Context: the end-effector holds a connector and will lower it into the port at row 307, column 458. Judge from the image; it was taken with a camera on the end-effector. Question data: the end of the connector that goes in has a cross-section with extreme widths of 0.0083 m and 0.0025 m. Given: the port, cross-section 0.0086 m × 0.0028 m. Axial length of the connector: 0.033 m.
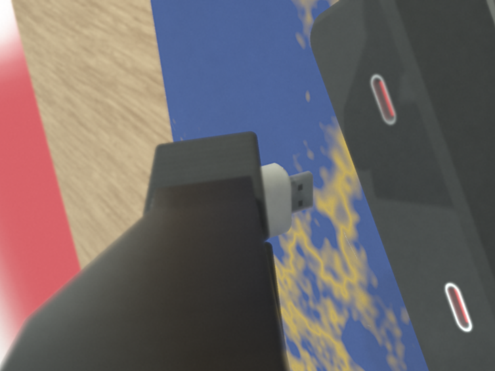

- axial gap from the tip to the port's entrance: 7.8 mm
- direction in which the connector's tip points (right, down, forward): [0.87, -0.25, 0.41]

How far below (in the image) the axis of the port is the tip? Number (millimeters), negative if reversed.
-32.8

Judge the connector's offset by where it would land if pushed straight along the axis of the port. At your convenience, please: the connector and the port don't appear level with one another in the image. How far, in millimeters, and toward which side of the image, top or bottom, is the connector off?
Toward the top, 32.8 mm

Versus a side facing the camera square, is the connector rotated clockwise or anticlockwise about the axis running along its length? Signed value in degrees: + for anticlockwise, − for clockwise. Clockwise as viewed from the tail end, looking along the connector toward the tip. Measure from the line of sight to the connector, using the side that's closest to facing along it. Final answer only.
-30
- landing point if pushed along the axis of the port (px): (340, 177)
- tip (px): (310, 189)
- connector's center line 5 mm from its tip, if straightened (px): (290, 197)

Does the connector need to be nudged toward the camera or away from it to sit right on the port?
Toward it

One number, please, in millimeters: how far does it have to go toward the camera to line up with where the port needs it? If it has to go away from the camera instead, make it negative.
+15.8 mm

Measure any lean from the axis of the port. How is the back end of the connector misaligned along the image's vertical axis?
Tilted up

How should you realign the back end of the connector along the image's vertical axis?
Tilt it down

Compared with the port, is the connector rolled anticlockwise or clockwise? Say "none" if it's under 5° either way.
clockwise

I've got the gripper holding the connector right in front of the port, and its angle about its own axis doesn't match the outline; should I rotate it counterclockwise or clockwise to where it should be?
Rotate it 29° counterclockwise.
